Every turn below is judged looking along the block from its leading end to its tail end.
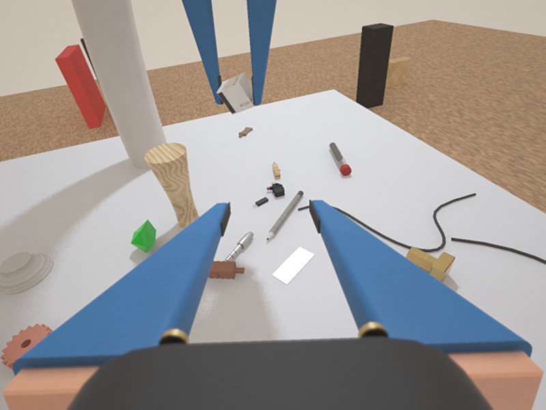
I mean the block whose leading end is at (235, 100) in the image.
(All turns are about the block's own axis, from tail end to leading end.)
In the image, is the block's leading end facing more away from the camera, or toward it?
Toward

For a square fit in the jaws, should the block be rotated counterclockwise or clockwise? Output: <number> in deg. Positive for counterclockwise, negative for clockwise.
-21
